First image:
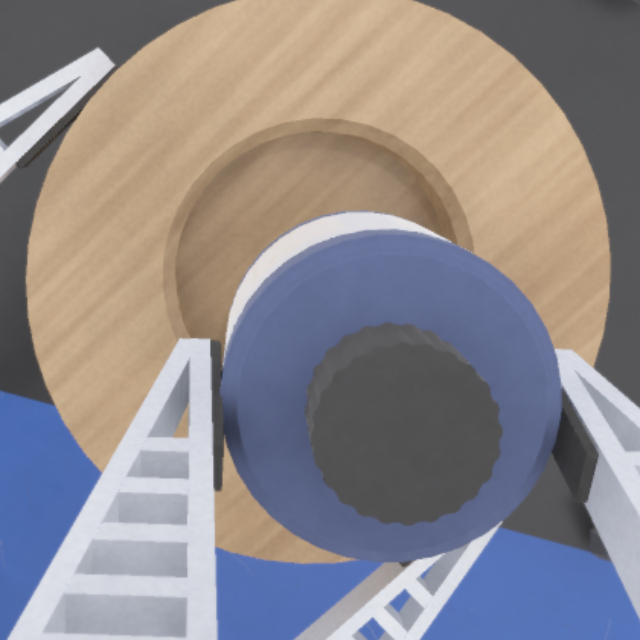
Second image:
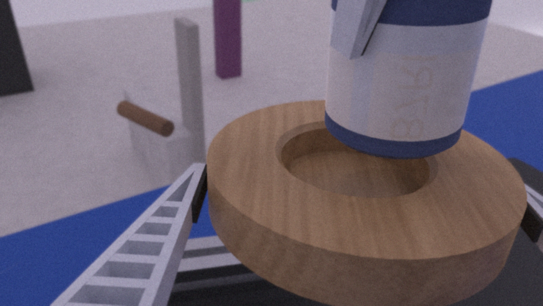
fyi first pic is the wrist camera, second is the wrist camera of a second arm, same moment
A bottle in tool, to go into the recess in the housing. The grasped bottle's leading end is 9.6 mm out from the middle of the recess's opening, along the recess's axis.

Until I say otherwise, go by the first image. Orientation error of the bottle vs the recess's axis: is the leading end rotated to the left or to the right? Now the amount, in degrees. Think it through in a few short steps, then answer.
Leading end at [354, 336]
50 mm back along its center line: [398, 420]
If it were straight, that would be at [426, 423]
The difference has a component of 28.3 px to the left
At about 9.37 px/mm, that's 28.3 / 9.37 = 3.0 mm
Its tail end leans asin(3.0 / 50) = 3° that way, so its leading end points to the right
Final answer: Right, 3 degrees
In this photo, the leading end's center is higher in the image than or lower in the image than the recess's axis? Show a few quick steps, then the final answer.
Leading end at [354, 336], recess at [318, 276]
Gap along the axis ≈ 9.6 mm
Pushed straight in, it lands at [344, 325]
Its miss has a component of 48.7 px toward the bottom of the picture
Scale that way ≈ 6.15 px/mm
Offset = 48.7 / 6.15 = 7.9 mm
Final answer: Lower
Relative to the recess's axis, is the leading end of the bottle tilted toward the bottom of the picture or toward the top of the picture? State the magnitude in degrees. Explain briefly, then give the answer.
Leading end at [354, 336]
50 mm back along its center line: [398, 420]
If it were straight, that would be at [426, 423]
The difference has a component of 2.2 px toward the top of the picture
At about 9.05 px/mm, that's 2.2 / 9.05 = 0.2 mm
Its tail end leans asin(0.2 / 50) = 0° that way
Final answer: 0 degrees
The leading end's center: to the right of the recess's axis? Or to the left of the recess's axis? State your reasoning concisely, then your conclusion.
Leading end at [354, 336], recess at [318, 276]
Gap along the axis ≈ 9.6 mm
Pushed straight in, it lands at [344, 325]
Its miss has a component of 27.7 px to the right
Scale that way ≈ 6.24 px/mm
Offset = 27.7 / 6.24 = 4.4 mm
Final answer: Right
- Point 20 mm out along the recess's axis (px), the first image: [335, 294]
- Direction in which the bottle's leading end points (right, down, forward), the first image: [0.09, -0.16, 0.98]
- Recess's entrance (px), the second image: [354, 152]
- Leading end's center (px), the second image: [389, 129]
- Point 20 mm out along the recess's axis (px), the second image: [363, 92]
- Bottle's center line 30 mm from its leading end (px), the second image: [404, 27]
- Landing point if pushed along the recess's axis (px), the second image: [384, 157]
